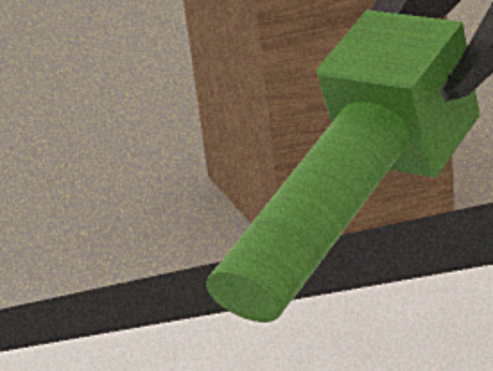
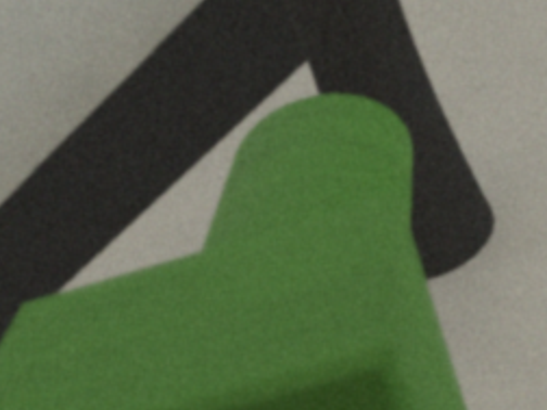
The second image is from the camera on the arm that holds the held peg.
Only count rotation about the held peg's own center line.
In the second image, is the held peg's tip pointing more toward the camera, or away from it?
Away

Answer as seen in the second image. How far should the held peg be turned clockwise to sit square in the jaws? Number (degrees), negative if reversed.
17
